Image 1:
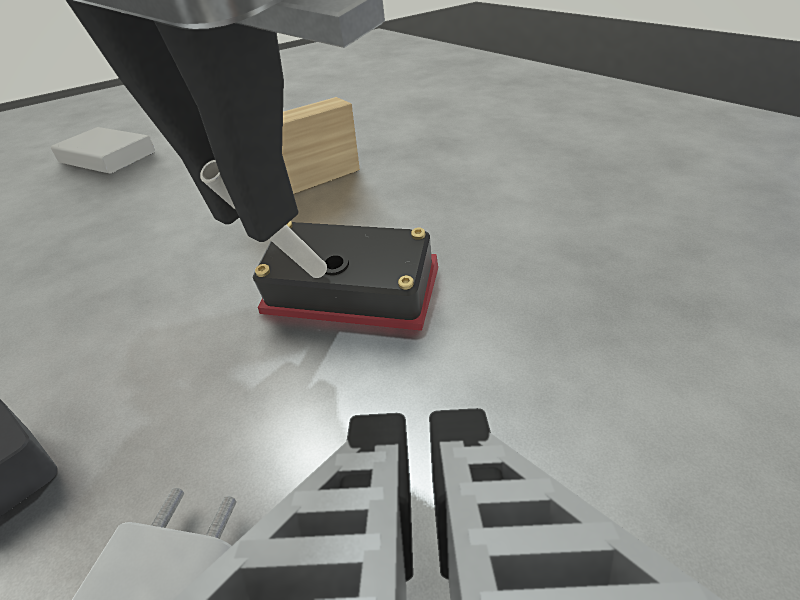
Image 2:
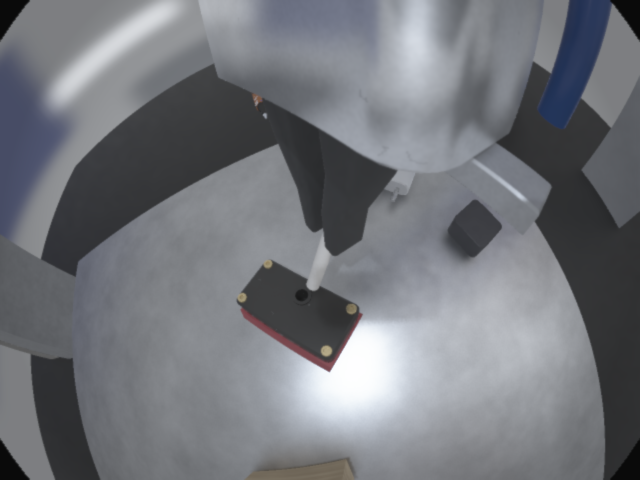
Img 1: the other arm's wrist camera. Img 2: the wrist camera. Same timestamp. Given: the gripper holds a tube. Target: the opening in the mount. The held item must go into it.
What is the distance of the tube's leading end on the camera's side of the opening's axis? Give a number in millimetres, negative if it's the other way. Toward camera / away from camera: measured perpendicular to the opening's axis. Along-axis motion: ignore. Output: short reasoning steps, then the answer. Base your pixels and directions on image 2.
Image 2: tip at (312, 285), opening at (301, 295)
Image 1: tip at (318, 269), opening at (334, 262)
Let g be the gap along the axis, d the offset away from image 2's camera, and s the offset to the right in image 2
s ≈ 9.3 mm
In image 2 it looks 3.6 mm out along the axis: 0.4 g + 0.91 d - 0.07 s = 3.6
In image 1 it looks -1.2 mm out along the axis: 0.72 g - 0.65 d - 0.25 s = -1.2
Solving: g = 4.1 mm, d = 2.9 mm
Answer: -2.9
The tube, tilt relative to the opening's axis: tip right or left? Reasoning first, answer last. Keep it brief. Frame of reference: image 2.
Tip at (312, 285)
30 mm back along its center line: (323, 255)
If it were straight, that would be at (307, 262)
The difference has a component of 18.1 px right
At about 1.77 px/mm, that's 18.1 / 1.77 = 10.2 mm
Its rear end leans asin(10.2 / 30) = 20° that way, so its tip points left
Answer: Left
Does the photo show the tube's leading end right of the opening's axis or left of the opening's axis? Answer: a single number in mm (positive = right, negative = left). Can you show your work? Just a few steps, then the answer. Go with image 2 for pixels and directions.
Tip at (312, 285), opening at (301, 295)
Gap along the axis ≈ 4.1 mm
Pushed straight in, it lands at (313, 287)
Its miss has a component of 13.6 px right
Scale that way ≈ 1.48 px/mm
Offset = 13.6 / 1.48 = 9.2 mm
Answer: 9.2
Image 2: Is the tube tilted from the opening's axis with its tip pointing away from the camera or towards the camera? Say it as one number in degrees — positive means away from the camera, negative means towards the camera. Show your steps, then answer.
Tip at (312, 285)
30 mm back along its center line: (323, 255)
If it were straight, that would be at (307, 262)
The difference has a component of 4.5 px away from the camera
At about 1.52 px/mm, that's 4.5 / 1.52 = 3.0 mm
Its rear end leans asin(3.0 / 30) = 6° that way, so its tip points towards the camera
Answer: -6
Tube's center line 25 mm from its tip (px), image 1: (290, 243)
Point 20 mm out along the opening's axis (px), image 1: (324, 230)
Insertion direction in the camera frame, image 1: [0.10, 0.64, 0.77]
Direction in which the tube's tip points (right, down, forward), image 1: [0.30, 0.36, 0.88]
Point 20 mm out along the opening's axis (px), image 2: (296, 282)
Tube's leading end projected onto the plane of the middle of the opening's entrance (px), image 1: (320, 275)
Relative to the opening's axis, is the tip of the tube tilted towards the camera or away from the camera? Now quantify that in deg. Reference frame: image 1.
13° away
